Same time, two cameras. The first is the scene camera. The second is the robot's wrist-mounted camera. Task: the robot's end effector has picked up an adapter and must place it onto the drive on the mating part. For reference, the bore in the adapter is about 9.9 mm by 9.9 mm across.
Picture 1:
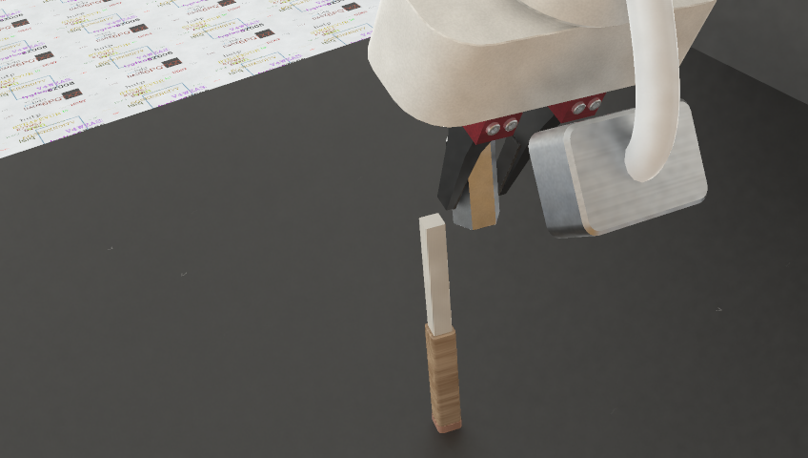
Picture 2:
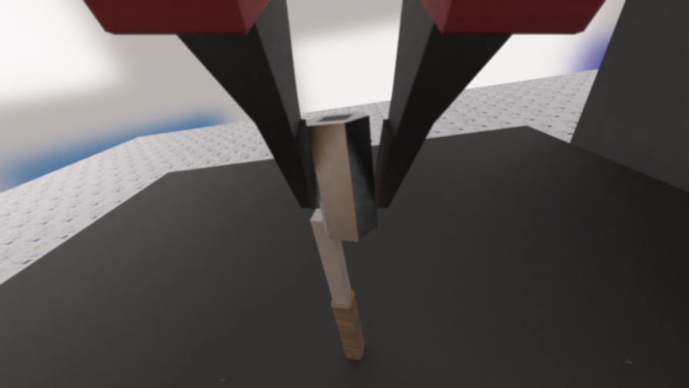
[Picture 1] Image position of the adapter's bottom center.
(476, 217)
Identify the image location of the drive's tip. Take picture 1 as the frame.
(432, 221)
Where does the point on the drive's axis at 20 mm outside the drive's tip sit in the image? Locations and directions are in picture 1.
(429, 183)
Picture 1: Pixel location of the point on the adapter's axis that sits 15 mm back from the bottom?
(474, 187)
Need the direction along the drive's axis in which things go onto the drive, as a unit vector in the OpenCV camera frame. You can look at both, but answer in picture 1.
[0.08, 0.81, 0.59]
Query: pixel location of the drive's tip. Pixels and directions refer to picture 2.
(322, 214)
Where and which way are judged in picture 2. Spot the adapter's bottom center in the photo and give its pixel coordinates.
(349, 225)
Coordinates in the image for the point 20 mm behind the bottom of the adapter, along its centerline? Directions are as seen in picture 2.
(343, 178)
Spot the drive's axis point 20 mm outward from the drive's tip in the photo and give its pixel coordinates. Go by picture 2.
(313, 176)
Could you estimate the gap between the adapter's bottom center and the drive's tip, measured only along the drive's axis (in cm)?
0.55 cm
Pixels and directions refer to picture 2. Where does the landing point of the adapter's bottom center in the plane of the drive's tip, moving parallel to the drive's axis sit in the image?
(351, 236)
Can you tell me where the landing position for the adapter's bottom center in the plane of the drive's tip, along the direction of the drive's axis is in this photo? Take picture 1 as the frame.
(477, 227)
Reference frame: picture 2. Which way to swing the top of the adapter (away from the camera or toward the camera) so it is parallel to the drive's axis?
toward
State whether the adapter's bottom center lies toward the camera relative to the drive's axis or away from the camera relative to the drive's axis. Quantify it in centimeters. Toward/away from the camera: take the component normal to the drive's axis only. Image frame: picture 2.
toward, 1.85 cm
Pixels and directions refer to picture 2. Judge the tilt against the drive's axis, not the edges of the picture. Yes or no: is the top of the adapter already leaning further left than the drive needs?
no
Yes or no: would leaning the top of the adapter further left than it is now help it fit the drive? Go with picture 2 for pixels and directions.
yes
